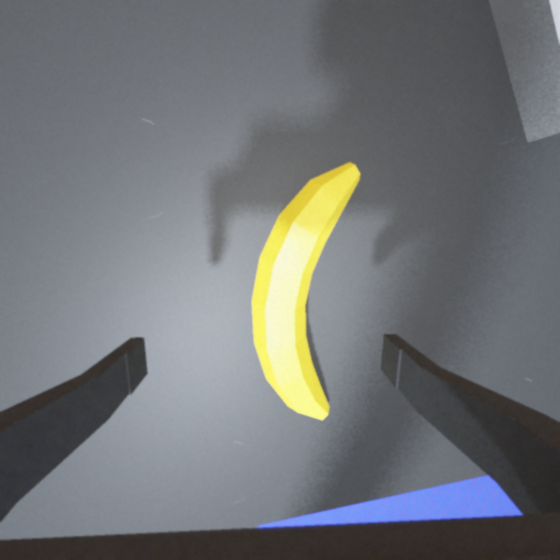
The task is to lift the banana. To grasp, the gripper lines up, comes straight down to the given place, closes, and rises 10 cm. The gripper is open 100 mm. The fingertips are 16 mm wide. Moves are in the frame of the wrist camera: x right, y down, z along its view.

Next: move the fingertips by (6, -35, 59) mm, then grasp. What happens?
It's held firmly, and lifts cleanly.
